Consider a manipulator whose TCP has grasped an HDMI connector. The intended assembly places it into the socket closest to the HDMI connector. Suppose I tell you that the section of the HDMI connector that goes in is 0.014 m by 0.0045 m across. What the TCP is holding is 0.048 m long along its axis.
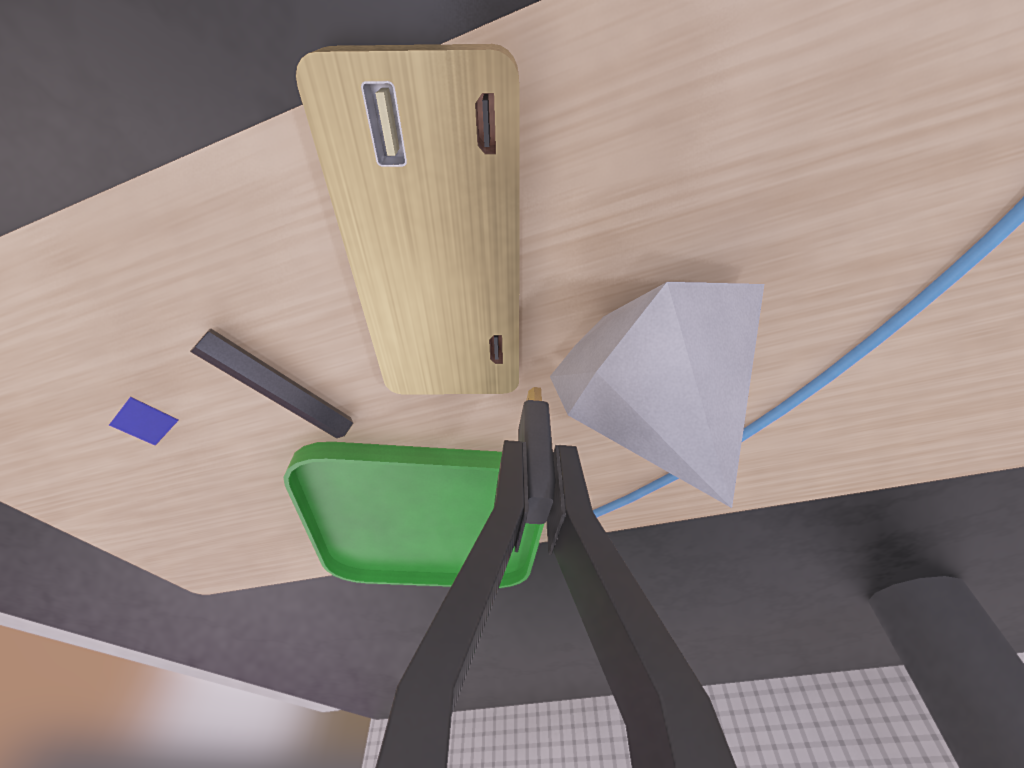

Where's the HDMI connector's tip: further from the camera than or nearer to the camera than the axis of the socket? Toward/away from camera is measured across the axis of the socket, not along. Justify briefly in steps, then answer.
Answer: Tip at (532, 399), socket at (496, 349)
Gap along the axis ≈ 17.8 mm
Pushed straight in, it lands at (530, 368)
Its miss has a component of 19.2 px further from the camera
Scale that way ≈ 1.9 px/mm
Offset = 19.2 / 1.9 = 10.1 mm
Final answer: Further

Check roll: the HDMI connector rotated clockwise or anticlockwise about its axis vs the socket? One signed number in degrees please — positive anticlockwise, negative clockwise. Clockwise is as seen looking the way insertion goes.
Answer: -8

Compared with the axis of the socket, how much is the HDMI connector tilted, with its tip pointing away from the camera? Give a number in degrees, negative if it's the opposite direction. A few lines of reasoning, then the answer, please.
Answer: If it were straight, the HDMI connector would be seen about 45° from end-on
It's seen about 45° from end-on
Its tail end leans 45 - 45 = 0°
Final answer: 0

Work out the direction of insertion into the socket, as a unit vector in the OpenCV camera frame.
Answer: [0.00, -0.69, 0.72]

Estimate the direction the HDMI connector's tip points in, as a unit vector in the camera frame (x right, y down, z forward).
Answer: [0.00, -0.69, 0.72]

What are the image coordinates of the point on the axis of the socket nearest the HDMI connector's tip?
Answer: (494, 380)

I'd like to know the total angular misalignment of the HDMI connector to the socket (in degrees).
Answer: 0 degrees
